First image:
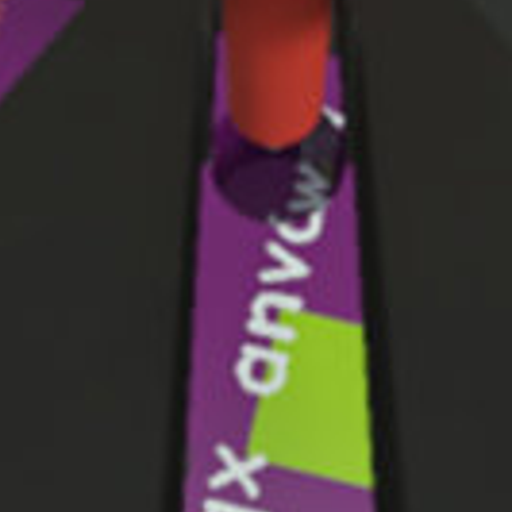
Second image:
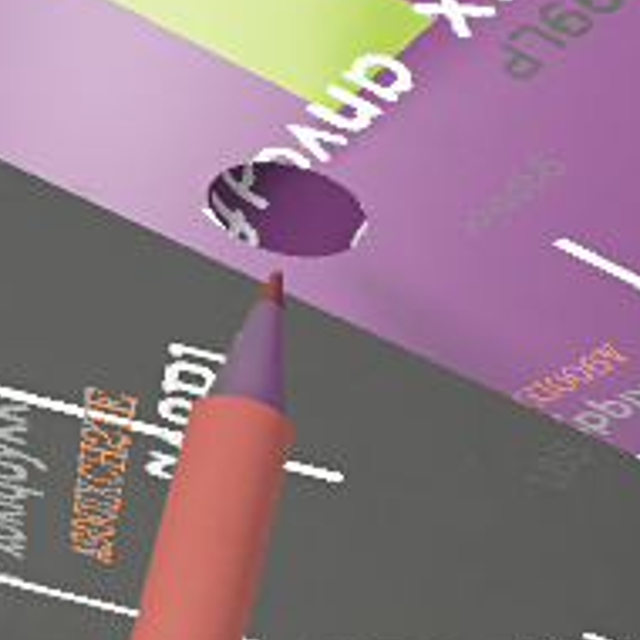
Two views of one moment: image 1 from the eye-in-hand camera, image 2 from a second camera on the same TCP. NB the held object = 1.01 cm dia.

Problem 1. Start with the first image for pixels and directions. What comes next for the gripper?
It's lined up and straight, so push it straight in.
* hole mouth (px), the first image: (277, 157)
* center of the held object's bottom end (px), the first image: (273, 146)
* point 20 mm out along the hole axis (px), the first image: (279, 100)
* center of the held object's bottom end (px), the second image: (277, 273)
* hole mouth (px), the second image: (286, 211)
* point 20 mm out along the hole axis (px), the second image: (241, 391)
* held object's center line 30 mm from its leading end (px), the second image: (208, 554)
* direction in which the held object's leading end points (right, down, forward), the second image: [0.24, -0.94, 0.26]
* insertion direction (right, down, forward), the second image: [0.24, -0.94, 0.25]
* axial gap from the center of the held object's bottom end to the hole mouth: 7.4 mm
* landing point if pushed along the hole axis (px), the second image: (294, 207)
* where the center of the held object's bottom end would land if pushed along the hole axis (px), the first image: (273, 166)
